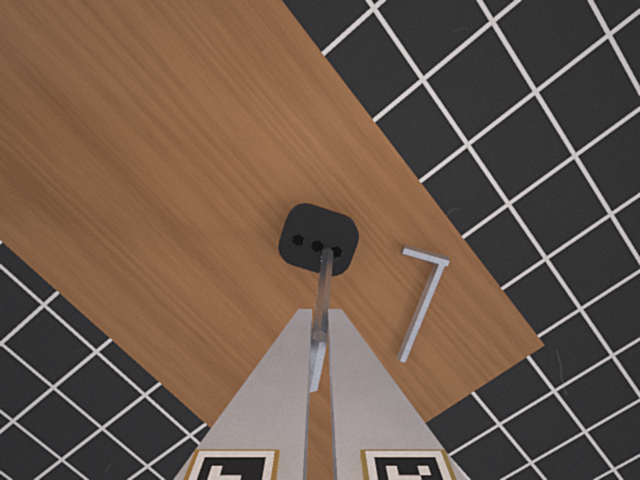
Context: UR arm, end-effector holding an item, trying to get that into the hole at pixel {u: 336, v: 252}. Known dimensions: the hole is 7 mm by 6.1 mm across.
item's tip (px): [327, 252]
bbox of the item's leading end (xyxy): [322, 247, 333, 257]
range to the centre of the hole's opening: 19.9 cm
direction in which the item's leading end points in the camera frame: [0.07, -0.47, 0.88]
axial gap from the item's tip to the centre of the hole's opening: 0.3 cm
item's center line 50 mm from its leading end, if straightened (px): [330, 290]
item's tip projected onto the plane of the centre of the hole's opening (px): [327, 251]

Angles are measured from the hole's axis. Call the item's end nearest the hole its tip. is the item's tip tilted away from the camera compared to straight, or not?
no

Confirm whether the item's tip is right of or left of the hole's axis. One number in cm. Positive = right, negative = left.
-0.5

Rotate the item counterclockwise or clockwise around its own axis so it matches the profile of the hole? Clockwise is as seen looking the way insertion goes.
clockwise

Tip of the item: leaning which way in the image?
Right

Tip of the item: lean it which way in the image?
Left
